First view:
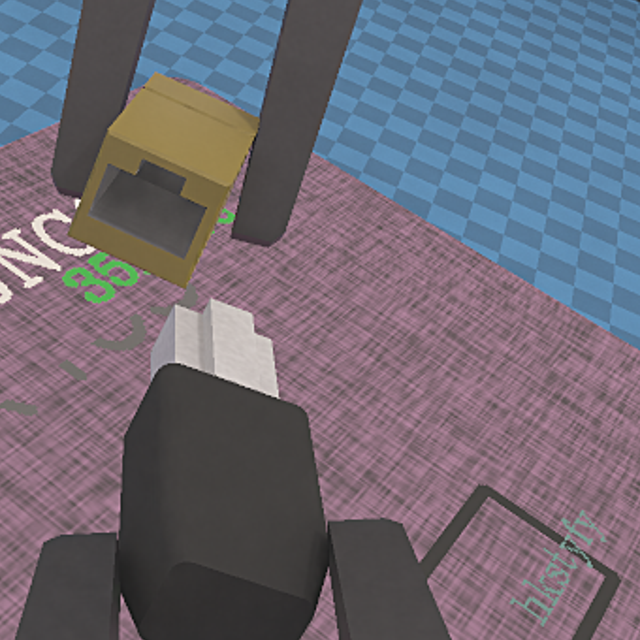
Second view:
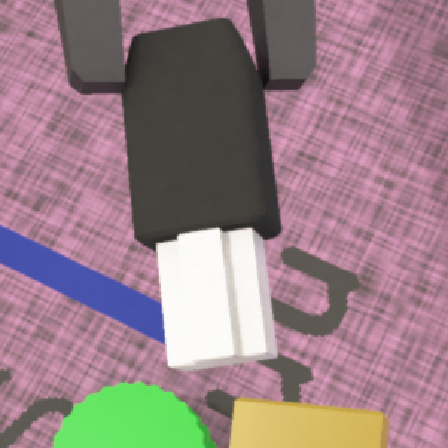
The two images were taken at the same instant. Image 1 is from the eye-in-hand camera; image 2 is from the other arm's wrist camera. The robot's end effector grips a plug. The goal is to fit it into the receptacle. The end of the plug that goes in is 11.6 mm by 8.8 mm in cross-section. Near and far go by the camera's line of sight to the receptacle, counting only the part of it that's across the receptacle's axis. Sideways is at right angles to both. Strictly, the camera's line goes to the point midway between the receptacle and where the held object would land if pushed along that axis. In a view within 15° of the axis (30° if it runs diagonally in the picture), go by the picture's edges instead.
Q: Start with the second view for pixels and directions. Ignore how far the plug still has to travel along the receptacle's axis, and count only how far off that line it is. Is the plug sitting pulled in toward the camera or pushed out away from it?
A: Pushed out away from the camera, 11.5 mm.
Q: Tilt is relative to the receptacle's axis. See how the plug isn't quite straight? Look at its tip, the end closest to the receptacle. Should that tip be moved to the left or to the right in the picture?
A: Left
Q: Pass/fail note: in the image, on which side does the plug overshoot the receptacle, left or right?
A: Left
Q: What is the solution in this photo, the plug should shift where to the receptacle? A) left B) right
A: B
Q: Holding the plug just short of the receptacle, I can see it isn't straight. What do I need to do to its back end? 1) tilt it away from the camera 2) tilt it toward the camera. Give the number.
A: 2
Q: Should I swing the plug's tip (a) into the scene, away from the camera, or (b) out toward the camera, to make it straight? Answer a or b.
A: a
